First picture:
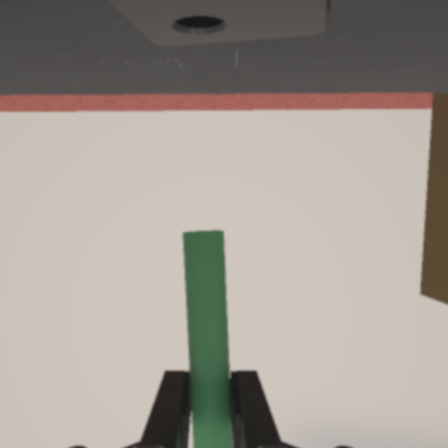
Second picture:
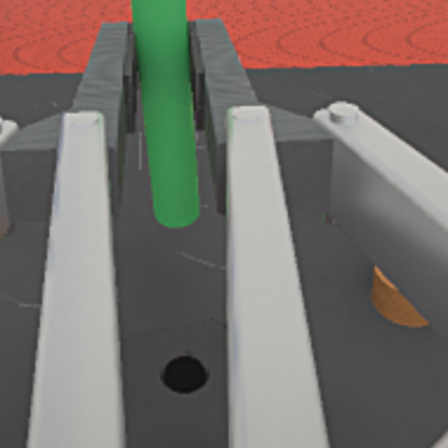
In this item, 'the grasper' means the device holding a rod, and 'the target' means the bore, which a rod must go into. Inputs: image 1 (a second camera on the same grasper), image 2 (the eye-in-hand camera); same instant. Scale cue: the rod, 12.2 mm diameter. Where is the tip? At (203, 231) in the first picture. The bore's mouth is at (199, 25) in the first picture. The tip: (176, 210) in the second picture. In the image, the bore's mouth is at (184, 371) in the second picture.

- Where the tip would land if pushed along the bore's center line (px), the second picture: (184, 355)
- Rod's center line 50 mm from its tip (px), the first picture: (210, 398)
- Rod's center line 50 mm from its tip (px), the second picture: (162, 51)
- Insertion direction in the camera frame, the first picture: [-0.02, -0.98, -0.21]
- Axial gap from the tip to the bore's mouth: 53.8 mm
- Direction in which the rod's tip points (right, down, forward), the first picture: [-0.05, -0.99, -0.10]
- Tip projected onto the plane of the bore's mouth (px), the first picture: (199, 31)
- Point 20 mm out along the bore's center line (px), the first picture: (201, 106)

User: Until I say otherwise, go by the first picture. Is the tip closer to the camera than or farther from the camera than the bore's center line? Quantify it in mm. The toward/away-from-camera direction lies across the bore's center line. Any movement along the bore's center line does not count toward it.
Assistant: Farther, 5.3 mm

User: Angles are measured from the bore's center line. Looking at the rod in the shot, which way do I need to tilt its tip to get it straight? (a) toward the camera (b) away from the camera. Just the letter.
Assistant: a

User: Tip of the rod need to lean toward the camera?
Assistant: Yes
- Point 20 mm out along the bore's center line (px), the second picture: (181, 320)

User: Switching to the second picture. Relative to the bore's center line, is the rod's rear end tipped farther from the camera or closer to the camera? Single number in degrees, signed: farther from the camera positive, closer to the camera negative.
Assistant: -6.0

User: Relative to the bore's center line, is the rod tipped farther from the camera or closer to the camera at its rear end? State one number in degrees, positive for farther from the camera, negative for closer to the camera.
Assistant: -6.0
